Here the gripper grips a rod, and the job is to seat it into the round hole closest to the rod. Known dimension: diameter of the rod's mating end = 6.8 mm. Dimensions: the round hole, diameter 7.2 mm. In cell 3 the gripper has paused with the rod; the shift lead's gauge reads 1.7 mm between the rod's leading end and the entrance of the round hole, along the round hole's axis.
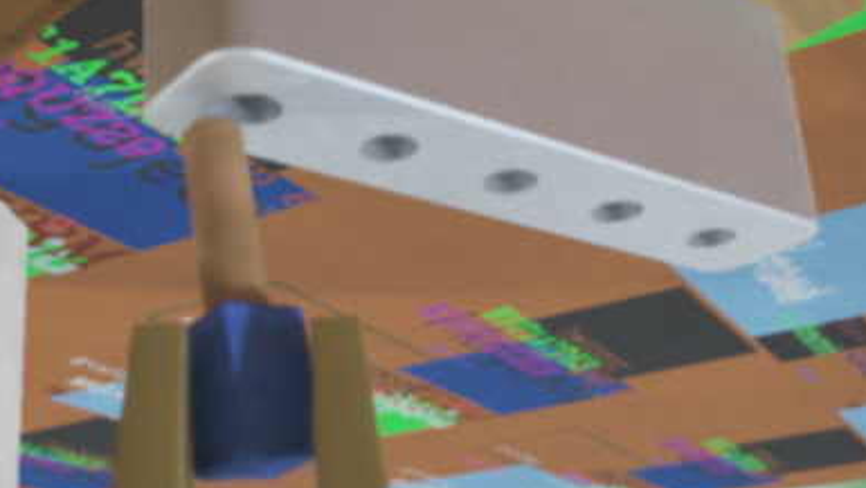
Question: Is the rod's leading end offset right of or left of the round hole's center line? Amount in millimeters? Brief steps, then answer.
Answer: Tip at (210, 127), round hole at (250, 109)
Gap along the axis ≈ 1.7 mm
Pushed straight in, it lands at (210, 113)
Its miss has a component of 40.1 px left
Scale that way ≈ 9.22 px/mm
Offset = 40.1 / 9.22 = 4.3 mm
=> 4.3 mm left

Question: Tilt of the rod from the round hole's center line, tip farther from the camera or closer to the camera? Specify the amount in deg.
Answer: 1 degree farther

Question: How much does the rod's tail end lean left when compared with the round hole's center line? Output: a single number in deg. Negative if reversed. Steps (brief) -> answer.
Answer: Tip at (210, 127)
30 mm back along its center line: (249, 391)
If it were straight, that would be at (213, 395)
The difference has a component of 35.8 px right
At about 10.04 px/mm, that's 35.8 / 10.04 = 3.6 mm
Its tail end leans asin(3.6 / 30) = 7° that way, so its tip points left
=> -7

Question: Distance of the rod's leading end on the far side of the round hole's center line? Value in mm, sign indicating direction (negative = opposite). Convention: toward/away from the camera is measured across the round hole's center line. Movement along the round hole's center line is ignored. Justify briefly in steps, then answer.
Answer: Tip at (210, 127), round hole at (250, 109)
Gap along the axis ≈ 1.7 mm
Pushed straight in, it lands at (210, 113)
Its miss has a component of 3.1 px farther from the camera
Scale that way ≈ 4.29 px/mm
Offset = 3.1 / 4.29 = 0.7 mm
=> 0.7
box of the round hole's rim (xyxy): [217, 94, 282, 124]
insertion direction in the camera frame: [-0.05, -0.93, 0.38]
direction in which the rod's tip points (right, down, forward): [-0.17, -0.91, 0.38]
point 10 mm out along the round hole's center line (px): (252, 193)
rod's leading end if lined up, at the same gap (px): (250, 124)
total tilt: 7 degrees
